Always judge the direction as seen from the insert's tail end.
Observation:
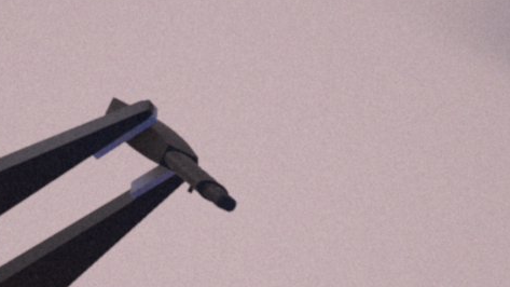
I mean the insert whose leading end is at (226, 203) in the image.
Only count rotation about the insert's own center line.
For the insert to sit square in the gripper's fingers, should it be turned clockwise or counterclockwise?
Counterclockwise
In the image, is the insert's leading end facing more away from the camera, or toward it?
Toward
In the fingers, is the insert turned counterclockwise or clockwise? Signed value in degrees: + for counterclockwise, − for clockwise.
-21
